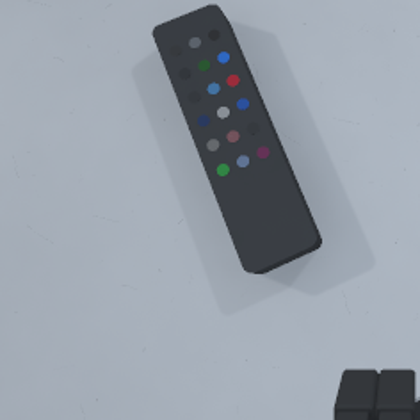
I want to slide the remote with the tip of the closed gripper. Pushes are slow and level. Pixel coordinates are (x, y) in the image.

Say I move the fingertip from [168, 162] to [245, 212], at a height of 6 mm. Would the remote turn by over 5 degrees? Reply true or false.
true
